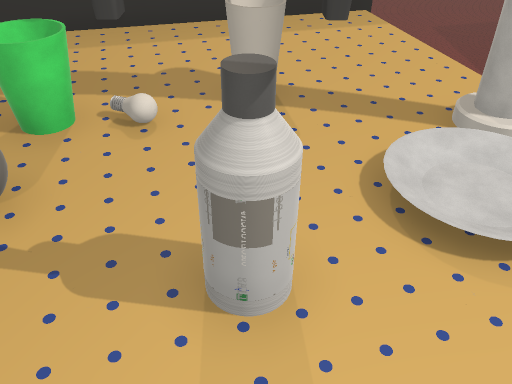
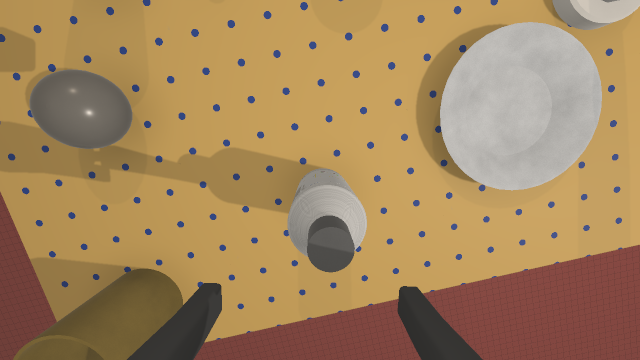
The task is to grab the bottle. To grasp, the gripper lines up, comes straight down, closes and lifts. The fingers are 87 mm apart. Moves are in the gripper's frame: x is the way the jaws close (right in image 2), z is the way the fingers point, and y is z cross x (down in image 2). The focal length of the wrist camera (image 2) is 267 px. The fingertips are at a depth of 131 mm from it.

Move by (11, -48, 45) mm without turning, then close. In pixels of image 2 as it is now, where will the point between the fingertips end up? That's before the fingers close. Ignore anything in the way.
(331, 187)

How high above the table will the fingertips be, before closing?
139 mm

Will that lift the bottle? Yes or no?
No
